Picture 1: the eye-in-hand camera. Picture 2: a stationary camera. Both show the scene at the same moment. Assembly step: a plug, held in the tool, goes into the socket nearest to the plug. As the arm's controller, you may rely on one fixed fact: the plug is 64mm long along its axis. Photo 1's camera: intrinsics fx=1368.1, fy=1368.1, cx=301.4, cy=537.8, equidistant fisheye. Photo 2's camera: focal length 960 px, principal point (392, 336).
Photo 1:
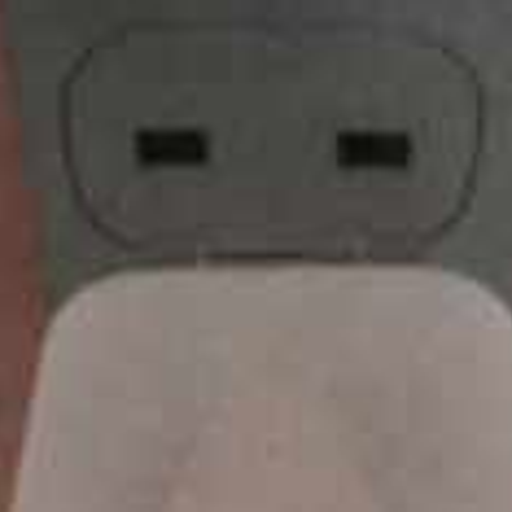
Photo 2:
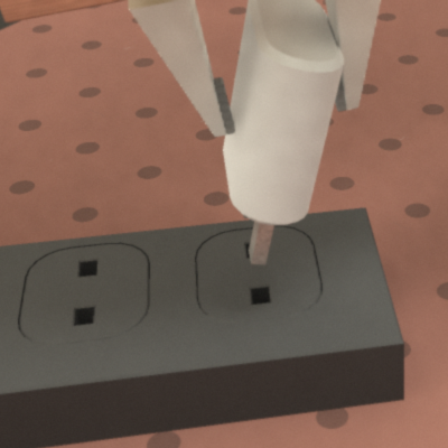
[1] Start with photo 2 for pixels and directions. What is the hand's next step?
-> Swing the plug's back end 15.2 degrees to the left, pivoting on its tip. Move the plug 1.1 mm further from the camera. Then guide it straight in.
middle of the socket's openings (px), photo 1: (272, 149)
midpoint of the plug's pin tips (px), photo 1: (282, 245)
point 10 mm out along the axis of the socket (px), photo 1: (271, 216)
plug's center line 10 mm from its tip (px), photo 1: (282, 301)
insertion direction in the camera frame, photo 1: [0.00, -0.87, 0.49]
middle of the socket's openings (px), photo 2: (257, 271)
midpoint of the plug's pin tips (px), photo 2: (252, 235)
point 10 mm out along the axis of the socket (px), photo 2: (254, 243)
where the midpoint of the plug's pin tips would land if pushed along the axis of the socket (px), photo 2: (257, 273)
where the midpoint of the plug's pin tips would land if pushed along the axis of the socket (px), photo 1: (282, 150)
